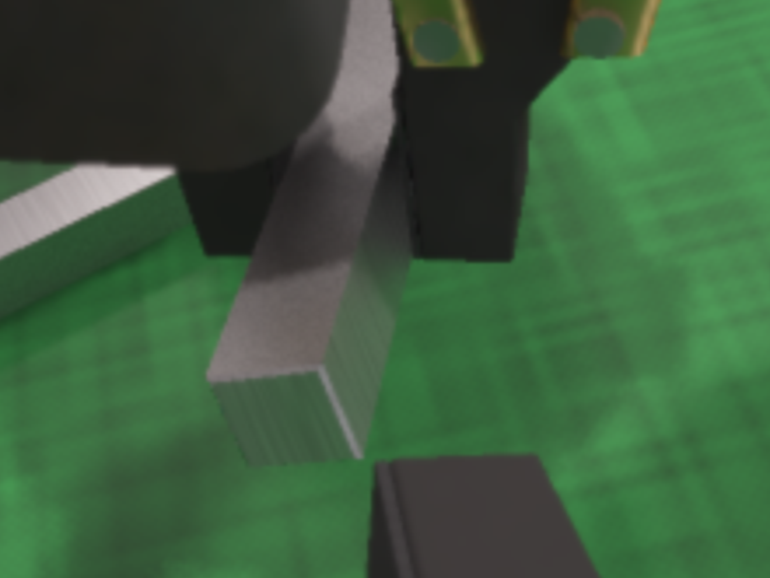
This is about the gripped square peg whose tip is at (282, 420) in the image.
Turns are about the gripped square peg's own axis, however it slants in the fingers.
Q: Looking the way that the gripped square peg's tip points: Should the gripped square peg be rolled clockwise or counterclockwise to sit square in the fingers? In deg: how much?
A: Counterclockwise, 11 degrees
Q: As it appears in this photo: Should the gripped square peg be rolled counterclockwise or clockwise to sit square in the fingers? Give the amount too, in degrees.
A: Clockwise, 11 degrees
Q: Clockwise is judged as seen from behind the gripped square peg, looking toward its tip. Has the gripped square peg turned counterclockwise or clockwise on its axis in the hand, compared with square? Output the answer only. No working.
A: Clockwise
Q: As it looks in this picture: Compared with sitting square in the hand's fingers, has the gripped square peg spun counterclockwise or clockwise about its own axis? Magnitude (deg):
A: Counterclockwise, 11 degrees
